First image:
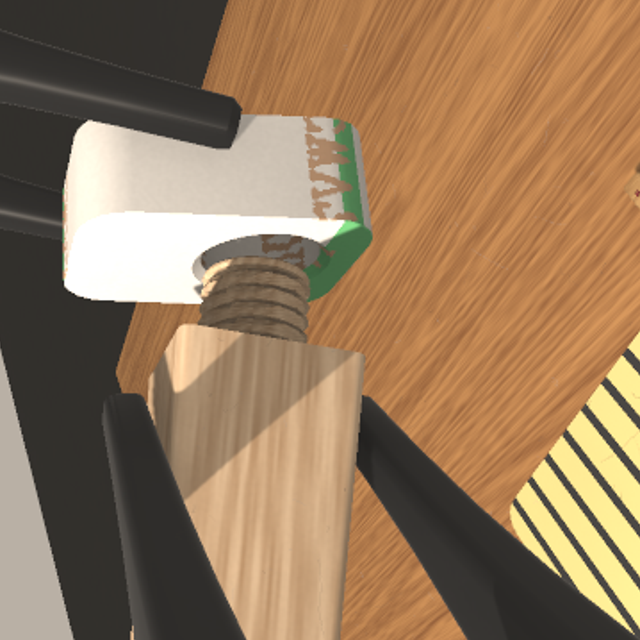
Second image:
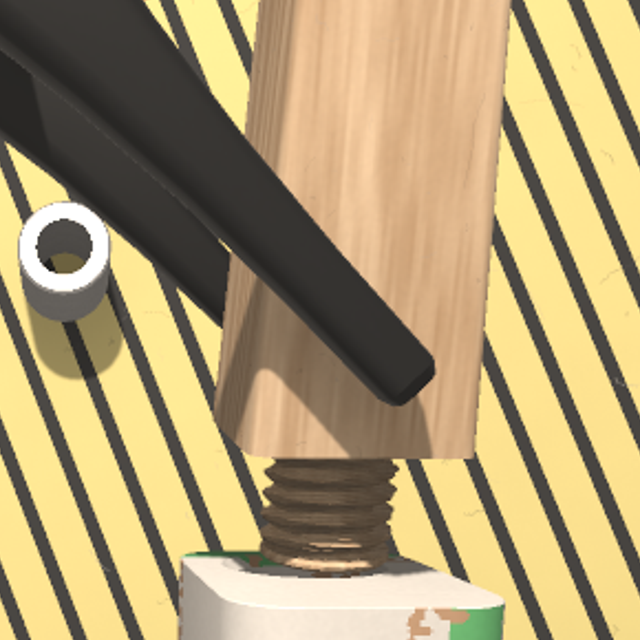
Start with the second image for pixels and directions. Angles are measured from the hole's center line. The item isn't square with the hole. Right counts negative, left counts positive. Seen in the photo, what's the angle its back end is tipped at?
-2.5°
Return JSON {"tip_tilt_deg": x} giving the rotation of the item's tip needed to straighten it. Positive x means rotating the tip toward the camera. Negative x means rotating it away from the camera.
{"tip_tilt_deg": 7.7}
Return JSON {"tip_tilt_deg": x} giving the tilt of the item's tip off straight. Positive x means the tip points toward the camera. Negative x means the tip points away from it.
{"tip_tilt_deg": -7.7}
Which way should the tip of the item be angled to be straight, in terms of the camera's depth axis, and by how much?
Toward the camera, 7.7°
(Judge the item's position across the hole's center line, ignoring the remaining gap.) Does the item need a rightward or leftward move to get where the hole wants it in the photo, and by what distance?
Leftward, 2 mm
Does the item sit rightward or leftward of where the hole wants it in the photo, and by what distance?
Rightward, 2 mm
